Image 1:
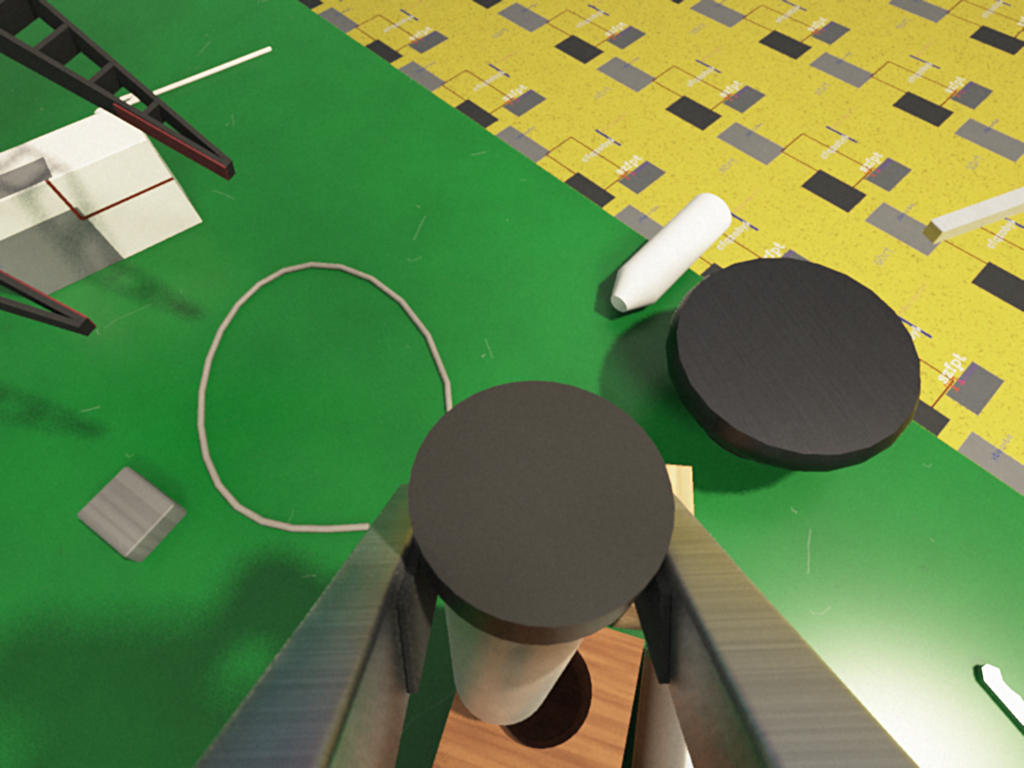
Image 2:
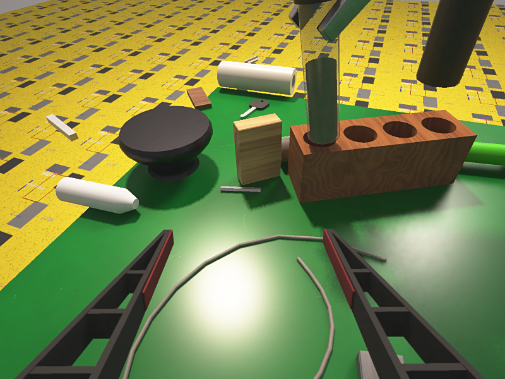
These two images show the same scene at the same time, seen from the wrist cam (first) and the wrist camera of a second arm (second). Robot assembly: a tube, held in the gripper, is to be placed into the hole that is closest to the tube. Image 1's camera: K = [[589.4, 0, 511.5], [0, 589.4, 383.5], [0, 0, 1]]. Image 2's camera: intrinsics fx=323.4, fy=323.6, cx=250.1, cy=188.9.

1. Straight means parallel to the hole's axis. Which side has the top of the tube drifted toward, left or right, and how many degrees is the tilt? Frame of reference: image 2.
Left, 9°
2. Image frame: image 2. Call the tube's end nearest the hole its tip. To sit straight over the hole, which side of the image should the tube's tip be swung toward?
Left
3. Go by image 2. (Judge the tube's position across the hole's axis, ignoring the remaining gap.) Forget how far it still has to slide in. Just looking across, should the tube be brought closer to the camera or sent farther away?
farther away
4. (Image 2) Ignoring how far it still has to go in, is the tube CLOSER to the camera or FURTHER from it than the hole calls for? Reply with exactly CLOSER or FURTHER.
CLOSER
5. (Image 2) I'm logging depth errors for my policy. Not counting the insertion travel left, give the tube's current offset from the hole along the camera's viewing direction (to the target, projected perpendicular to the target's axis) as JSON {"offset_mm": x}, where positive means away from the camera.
{"offset_mm": -10}
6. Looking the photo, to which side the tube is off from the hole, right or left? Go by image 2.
Right
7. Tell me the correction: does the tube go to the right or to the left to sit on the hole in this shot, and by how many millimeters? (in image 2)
To the left, 3 millimeters
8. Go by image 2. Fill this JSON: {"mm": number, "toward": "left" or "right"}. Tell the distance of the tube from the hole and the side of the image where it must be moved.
{"mm": 3, "toward": "left"}
